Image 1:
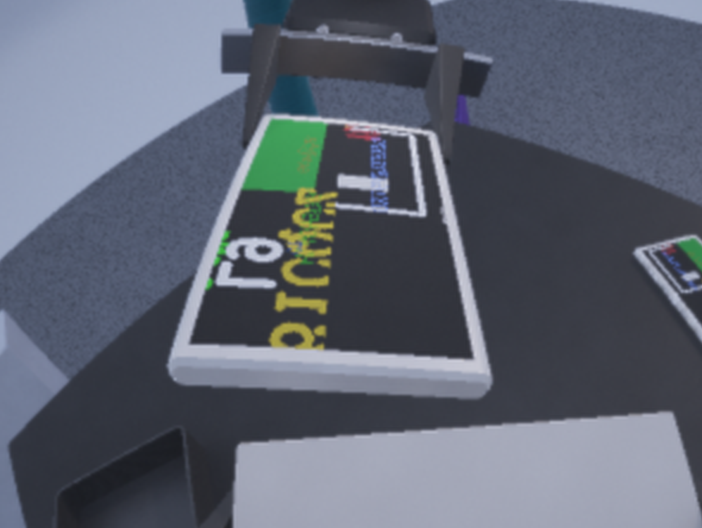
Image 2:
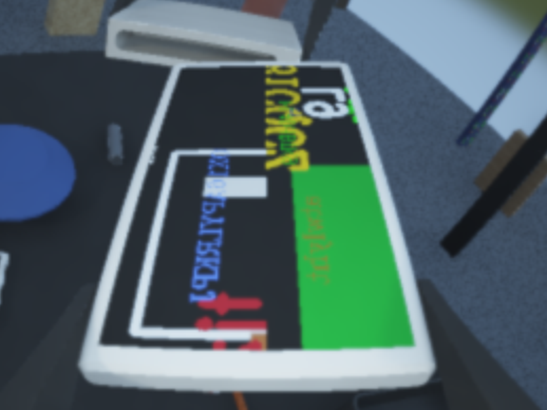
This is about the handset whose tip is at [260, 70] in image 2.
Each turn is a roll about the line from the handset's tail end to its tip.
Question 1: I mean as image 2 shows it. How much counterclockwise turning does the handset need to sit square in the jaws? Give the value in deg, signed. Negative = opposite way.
0
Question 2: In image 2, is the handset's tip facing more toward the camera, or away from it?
Away
